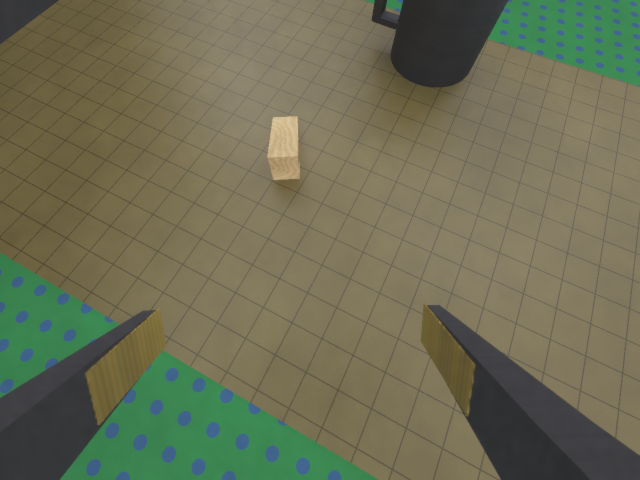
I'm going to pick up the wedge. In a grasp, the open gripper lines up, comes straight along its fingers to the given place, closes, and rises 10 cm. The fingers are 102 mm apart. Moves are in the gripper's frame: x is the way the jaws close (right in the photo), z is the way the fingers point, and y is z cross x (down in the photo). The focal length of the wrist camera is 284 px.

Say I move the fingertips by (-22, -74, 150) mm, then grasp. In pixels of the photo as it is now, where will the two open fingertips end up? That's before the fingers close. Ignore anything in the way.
(217, 153) and (338, 151)

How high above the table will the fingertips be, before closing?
16 mm

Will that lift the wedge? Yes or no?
Yes
